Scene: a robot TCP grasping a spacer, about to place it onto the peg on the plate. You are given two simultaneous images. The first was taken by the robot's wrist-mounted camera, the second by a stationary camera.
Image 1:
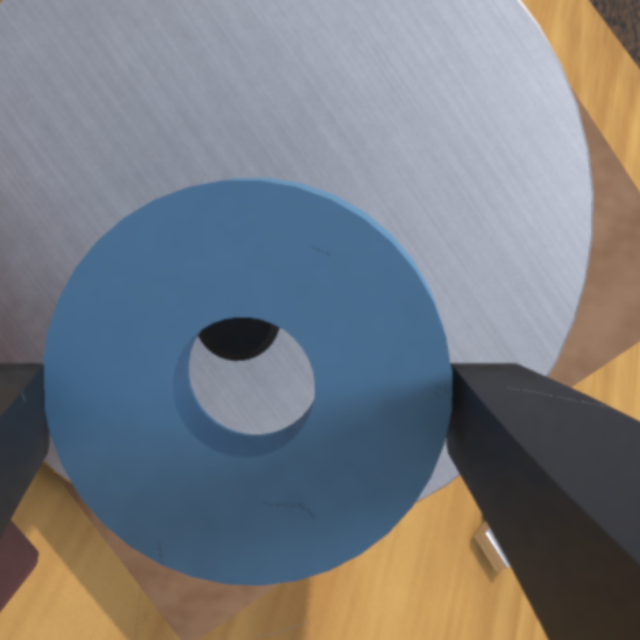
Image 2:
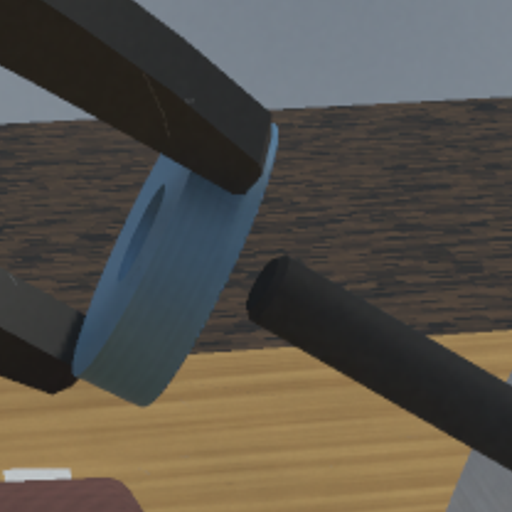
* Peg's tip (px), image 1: [237, 319]
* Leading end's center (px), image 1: [254, 369]
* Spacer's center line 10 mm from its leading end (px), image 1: [244, 385]
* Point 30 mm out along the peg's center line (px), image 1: [234, 362]
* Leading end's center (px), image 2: [208, 265]
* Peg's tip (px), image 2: [261, 283]
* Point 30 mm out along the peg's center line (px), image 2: [97, 189]
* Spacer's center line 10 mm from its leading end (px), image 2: [150, 237]
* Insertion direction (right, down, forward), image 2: [0.85, 0.51, 0.16]
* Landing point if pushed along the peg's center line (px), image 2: [263, 297]
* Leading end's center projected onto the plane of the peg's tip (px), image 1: [254, 354]

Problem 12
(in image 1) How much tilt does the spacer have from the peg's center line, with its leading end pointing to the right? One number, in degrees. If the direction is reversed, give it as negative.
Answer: 7

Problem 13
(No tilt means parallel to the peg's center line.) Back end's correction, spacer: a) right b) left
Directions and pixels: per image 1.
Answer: a

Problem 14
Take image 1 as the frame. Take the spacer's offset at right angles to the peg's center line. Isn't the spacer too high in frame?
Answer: No

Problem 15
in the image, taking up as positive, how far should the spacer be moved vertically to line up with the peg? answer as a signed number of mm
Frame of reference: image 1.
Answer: +5 mm

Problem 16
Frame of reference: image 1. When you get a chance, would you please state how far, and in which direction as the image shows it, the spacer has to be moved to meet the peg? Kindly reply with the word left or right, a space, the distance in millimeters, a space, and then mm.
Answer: left 2 mm

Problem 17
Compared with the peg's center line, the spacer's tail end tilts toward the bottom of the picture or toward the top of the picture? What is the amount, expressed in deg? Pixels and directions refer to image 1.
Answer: 1 degree up

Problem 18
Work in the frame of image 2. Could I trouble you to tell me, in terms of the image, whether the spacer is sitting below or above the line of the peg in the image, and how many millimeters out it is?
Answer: Below, 2 mm

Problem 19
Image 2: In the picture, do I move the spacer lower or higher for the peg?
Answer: Move it higher in the picture.
